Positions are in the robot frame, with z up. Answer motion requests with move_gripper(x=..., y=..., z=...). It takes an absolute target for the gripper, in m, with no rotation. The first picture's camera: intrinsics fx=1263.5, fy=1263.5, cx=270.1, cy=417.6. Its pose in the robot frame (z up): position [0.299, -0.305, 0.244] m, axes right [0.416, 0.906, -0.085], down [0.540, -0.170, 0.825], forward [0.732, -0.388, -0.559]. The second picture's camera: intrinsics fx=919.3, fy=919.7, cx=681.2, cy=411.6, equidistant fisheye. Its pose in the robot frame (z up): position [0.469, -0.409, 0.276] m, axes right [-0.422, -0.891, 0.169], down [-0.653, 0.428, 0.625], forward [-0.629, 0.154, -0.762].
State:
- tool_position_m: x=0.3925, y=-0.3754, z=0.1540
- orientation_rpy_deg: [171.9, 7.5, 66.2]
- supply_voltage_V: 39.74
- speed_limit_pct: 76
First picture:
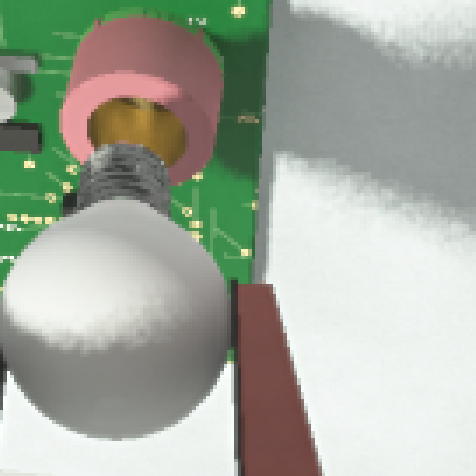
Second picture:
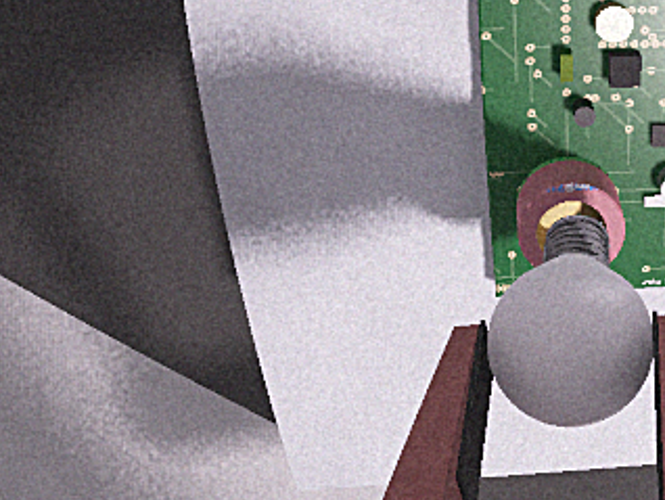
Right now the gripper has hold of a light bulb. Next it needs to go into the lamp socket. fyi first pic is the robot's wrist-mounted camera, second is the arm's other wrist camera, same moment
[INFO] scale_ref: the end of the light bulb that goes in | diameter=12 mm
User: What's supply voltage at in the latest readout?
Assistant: 39.74 V
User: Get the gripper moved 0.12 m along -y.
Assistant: move_gripper(x=0.3925, y=-0.4954, z=0.1540)
